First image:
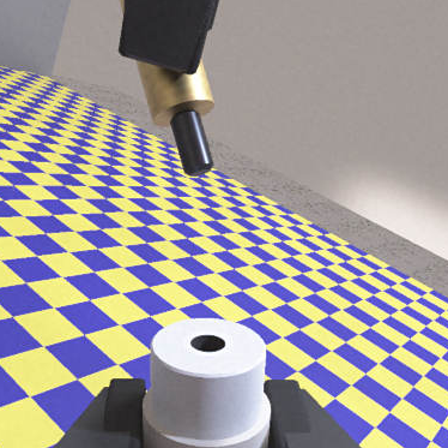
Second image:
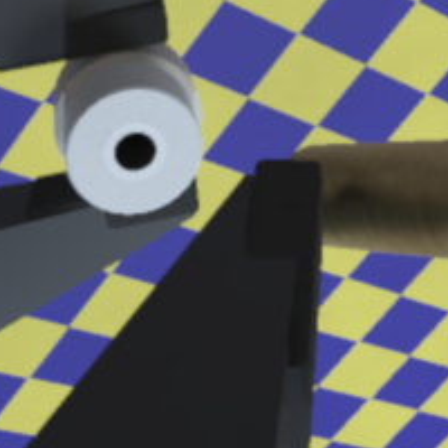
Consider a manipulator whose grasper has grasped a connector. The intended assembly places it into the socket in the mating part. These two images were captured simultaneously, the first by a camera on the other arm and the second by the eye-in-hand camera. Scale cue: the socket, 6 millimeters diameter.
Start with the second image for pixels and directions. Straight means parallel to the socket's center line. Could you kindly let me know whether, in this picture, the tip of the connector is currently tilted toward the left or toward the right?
The tip is tilted toward the left.
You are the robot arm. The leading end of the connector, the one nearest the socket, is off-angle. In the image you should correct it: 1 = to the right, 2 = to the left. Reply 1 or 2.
1
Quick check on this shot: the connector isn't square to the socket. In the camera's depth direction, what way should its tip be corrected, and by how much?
Toward the camera, 14°
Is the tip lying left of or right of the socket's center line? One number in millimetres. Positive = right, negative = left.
14.4
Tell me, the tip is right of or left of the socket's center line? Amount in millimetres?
14.4 mm right
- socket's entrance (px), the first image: (208, 343)
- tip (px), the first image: (200, 173)
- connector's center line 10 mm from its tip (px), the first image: (185, 119)
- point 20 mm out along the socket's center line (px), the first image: (211, 229)
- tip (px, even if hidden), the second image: (266, 192)
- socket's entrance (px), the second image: (135, 151)
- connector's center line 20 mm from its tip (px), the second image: (364, 195)
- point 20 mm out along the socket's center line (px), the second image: (147, 212)
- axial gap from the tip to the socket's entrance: 25.8 mm
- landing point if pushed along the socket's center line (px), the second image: (232, 119)
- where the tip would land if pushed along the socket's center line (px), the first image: (197, 306)
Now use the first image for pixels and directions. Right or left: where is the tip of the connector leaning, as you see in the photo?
right
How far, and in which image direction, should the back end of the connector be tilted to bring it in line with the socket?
17° to the right
